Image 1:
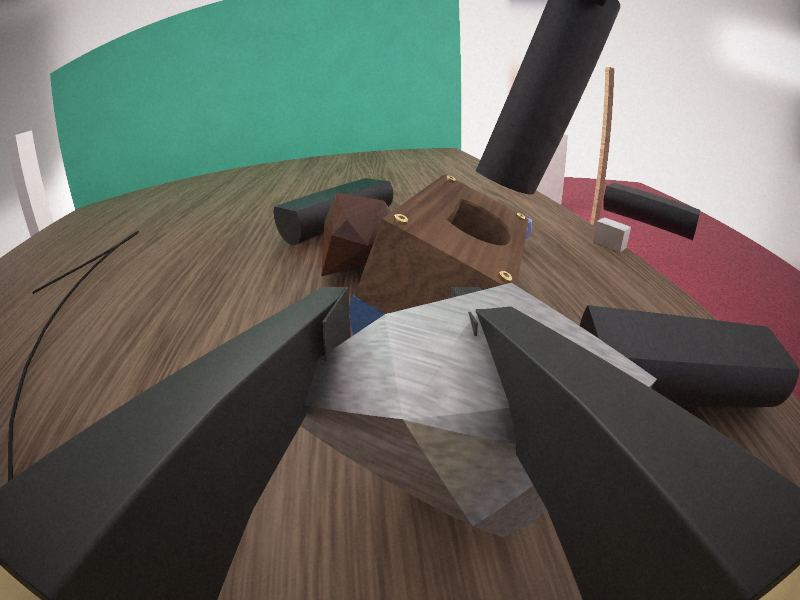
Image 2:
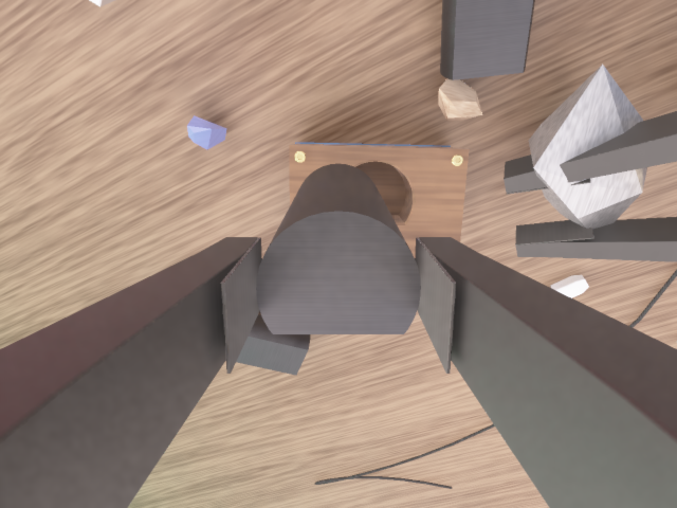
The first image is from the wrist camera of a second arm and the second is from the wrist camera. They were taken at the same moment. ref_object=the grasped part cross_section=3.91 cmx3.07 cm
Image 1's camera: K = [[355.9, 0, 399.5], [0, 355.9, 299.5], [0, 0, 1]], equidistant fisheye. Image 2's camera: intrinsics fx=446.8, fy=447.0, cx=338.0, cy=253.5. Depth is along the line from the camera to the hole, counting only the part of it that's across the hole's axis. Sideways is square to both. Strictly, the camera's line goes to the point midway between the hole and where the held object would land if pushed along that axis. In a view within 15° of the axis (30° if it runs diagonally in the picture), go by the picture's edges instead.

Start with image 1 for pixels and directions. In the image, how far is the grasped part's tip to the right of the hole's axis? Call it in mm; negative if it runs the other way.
+0.6
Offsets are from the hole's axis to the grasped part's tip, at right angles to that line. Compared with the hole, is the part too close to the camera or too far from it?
Too far
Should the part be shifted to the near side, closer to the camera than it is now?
Yes
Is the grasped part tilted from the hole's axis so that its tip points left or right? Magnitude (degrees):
2.2 degrees right
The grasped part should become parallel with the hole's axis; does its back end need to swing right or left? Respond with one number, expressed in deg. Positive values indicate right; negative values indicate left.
+2.2
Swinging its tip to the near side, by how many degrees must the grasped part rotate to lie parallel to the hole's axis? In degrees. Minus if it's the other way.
0.0
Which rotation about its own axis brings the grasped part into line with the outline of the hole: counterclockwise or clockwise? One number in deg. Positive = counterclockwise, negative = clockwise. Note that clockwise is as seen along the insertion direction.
-1.2
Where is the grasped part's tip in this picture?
[500, 174]
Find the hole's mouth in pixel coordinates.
[475, 219]
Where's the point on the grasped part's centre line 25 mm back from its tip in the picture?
[520, 131]
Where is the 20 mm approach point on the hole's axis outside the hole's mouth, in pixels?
[494, 184]
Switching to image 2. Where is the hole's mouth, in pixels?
[374, 200]
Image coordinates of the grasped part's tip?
[338, 206]
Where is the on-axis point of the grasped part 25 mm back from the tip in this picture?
[338, 218]
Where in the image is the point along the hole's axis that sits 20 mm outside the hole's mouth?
[377, 207]
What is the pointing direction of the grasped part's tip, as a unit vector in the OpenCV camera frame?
[0.00, -0.29, 0.96]
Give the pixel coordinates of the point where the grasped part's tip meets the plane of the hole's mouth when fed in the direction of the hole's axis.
[338, 199]
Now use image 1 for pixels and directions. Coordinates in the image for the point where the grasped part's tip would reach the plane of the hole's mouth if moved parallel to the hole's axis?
[482, 209]
